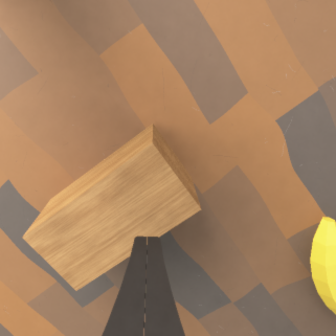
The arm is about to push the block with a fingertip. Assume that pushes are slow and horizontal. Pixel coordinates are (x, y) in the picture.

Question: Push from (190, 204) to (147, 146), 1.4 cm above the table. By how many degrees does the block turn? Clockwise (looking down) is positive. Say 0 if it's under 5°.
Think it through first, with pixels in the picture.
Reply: In the picture, it goes mostly up.
The center of mass is at (116, 203). Projected to the push's height, it's at (119, 193).
The push's line passes right of the center of mass.
Pushing up, right of the center of mass, turns it counterclockwise.
Answer: -38
